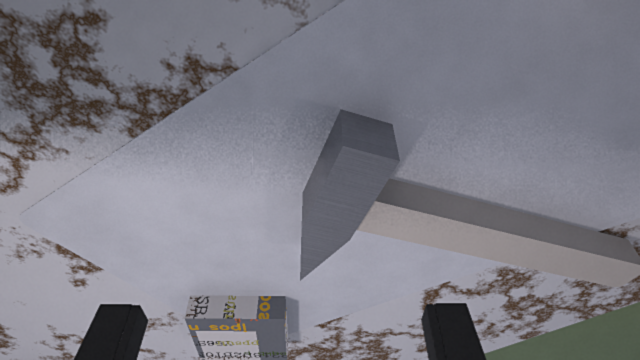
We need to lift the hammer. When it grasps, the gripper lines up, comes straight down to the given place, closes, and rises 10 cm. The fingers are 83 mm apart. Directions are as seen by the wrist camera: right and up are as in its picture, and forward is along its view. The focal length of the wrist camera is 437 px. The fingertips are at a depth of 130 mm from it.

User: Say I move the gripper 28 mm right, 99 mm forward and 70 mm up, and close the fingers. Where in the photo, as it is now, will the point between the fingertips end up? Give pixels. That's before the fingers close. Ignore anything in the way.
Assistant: [352, 121]

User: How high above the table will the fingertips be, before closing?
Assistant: 11 mm

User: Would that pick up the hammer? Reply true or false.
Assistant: false

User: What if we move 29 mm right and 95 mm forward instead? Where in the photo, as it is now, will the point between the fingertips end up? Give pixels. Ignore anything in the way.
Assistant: [355, 255]

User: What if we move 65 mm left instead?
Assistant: [67, 311]

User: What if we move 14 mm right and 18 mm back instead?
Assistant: [331, 332]

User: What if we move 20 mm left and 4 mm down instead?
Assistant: [216, 323]

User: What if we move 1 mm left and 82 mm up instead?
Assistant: [279, 36]

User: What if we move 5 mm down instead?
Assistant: [284, 326]

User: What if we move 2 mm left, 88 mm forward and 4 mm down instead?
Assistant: [294, 266]

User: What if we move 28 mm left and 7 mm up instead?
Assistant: [192, 289]
